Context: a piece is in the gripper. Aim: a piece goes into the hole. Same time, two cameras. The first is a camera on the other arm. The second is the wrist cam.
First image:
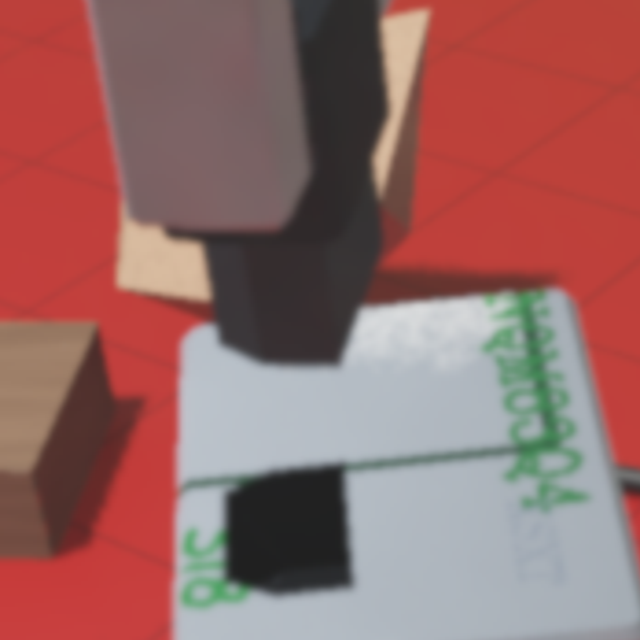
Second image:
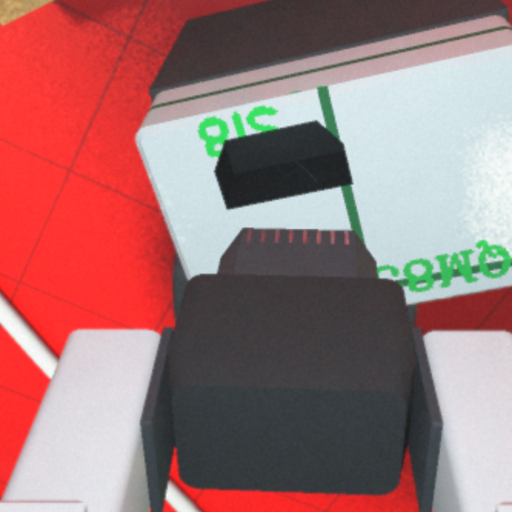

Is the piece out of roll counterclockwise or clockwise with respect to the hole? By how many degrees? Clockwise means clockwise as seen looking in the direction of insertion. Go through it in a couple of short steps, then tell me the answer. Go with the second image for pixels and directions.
Across its leading end, its midline runs from [220, 263] to [375, 267]
Matched to the hole, that would run from [224, 279] to [374, 251]
So it's rolled about 14° clockwise
Answer: 14° clockwise
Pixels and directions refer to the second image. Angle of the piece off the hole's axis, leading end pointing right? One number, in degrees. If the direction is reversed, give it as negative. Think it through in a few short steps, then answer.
Leading end at [298, 265]
30 mm back along its center line: [289, 420]
If it were straight, that would be at [294, 421]
The difference has a component of 5.1 px left
At about 8.94 px/mm, that's 5.1 / 8.94 = 0.6 mm
Its back end leans asin(0.6 / 30) = 1° that way, so its leading end points right
Answer: 1
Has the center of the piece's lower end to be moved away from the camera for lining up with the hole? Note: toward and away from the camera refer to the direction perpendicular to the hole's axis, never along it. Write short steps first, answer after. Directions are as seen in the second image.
The second image: leading end at [298, 265], hole at [280, 164]
The first image: leading end at [300, 305], hole at [286, 529]
Let g be the gap along the axis, d the offset away from the second image's camera, and s the offset to the right in the second image
s ≈ 3.7 mm
In the second image it looks 14.8 mm out along the axis: 0.46 g + 0.89 d - 0.03 s = 14.8
In the first image it looks 21.9 mm out along the axis: 0.82 g - 0.2 d + 0.54 s = 21.9
Solving: g = 25.2 mm, d = 3.7 mm
Answer: no
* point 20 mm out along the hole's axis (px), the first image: [261, 368]
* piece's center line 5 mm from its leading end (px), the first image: [294, 261]
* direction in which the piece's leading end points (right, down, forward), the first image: [0.07, 0.73, 0.68]
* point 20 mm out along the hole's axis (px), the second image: [275, 224]
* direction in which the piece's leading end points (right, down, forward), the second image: [0.04, -0.44, 0.90]
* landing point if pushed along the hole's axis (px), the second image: [299, 184]
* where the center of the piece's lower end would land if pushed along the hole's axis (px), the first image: [328, 511]
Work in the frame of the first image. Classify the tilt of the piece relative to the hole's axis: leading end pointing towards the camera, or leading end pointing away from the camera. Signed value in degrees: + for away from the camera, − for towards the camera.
1
